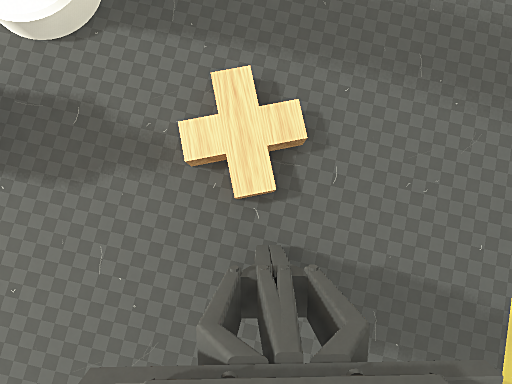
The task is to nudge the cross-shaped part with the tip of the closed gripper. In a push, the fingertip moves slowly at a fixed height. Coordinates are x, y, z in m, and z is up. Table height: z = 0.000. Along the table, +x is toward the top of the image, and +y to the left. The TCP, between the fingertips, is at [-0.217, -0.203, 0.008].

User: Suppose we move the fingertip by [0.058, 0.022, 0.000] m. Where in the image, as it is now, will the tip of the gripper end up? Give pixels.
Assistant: [237, 176]

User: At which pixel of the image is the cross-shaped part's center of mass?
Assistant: [243, 133]

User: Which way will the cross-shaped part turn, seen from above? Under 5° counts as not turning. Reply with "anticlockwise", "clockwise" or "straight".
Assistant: clockwise

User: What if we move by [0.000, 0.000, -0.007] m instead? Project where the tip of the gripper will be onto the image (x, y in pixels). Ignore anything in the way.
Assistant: [268, 259]
